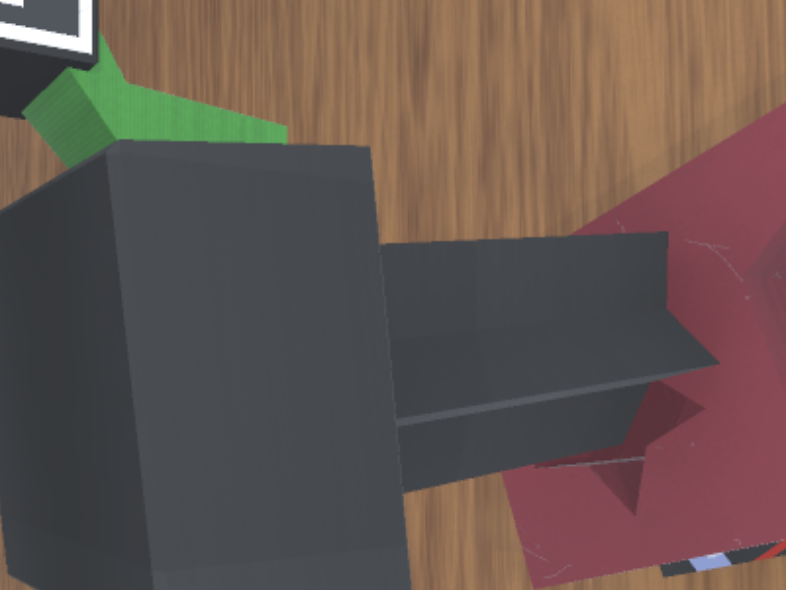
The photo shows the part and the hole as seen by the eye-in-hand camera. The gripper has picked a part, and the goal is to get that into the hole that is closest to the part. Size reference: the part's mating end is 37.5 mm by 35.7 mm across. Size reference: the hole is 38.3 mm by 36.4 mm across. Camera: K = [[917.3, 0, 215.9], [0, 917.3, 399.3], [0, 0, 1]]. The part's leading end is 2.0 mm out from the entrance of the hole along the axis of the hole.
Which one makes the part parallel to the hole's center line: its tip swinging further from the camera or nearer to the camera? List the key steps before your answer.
Tip at (616, 332)
50 mm back along its center line: (402, 360)
If it were straight, that would be at (394, 334)
The difference has a component of 6.4 px nearer to the camera
At about 4.39 px/mm, that's 6.4 / 4.39 = 1.5 mm
Its rear end leans asin(1.5 / 50) = 2° that way, so its tip points further from the camera
Answer: Nearer

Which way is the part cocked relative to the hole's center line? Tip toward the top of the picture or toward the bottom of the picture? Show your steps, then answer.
Tip at (616, 332)
50 mm back along its center line: (402, 360)
If it were straight, that would be at (394, 334)
The difference has a component of 26.4 px toward the bottom of the picture
At about 6.69 px/mm, that's 26.4 / 6.69 = 3.9 mm
Its rear end leans asin(3.9 / 50) = 4° that way, so its tip points toward the top of the picture
Answer: Up

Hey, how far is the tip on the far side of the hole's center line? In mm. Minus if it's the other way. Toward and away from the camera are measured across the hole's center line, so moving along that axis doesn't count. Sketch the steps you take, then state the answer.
Tip at (616, 332), hole at (601, 408)
Gap along the axis ≈ 2.0 mm
Pushed straight in, it lands at (623, 332)
Its miss has a component of 24.6 px nearer to the camera
Scale that way ≈ 4.78 px/mm
Offset = 24.6 / 4.78 = 5.1 mm
Answer: -5.1

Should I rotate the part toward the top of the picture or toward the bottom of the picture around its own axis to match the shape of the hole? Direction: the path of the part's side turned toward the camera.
Up

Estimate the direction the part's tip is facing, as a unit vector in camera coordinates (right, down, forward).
[0.86, -0.12, 0.50]

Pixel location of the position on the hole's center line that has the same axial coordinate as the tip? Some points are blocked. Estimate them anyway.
(594, 409)
